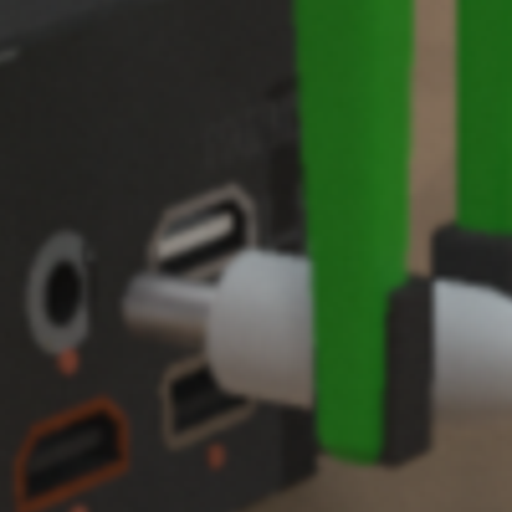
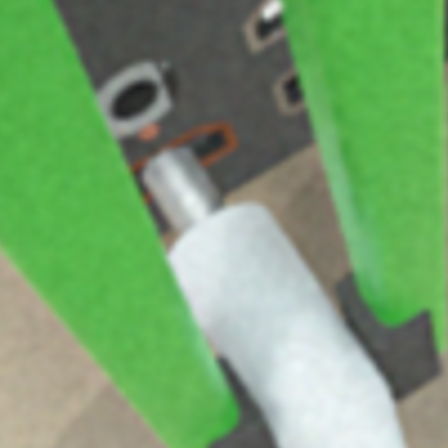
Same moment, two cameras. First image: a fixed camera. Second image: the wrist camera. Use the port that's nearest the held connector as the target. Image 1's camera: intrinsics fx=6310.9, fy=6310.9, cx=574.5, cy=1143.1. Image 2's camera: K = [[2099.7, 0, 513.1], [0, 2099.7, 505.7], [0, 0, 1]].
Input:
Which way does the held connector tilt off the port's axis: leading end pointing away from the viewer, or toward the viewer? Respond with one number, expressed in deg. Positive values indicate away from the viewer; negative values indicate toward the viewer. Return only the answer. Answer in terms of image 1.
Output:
0
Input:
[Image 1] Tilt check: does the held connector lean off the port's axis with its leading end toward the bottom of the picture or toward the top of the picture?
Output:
Up
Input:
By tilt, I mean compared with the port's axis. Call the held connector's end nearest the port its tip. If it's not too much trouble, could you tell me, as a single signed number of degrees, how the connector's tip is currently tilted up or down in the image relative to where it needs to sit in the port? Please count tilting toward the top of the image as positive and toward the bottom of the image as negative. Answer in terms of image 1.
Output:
+2°
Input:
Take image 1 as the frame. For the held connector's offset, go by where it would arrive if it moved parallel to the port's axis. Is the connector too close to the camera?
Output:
Yes.
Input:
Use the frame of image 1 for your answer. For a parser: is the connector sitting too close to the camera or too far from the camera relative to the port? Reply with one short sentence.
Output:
It is too close to the camera.
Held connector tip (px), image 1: [135, 303]
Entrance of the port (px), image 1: [62, 293]
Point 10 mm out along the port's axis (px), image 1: [162, 305]
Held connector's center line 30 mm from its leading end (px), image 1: [444, 356]
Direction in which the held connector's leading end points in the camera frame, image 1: [-0.86, -0.20, 0.47]
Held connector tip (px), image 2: [163, 161]
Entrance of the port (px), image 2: [134, 99]
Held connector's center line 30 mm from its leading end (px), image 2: [318, 394]
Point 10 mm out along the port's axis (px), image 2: [184, 170]
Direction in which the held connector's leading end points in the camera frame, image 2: [-0.54, -0.79, 0.30]
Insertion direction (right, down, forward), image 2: [-0.55, -0.76, 0.33]
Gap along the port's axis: 0.81 cm
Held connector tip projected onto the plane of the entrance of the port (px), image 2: [123, 104]
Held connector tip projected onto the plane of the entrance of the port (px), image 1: [54, 293]
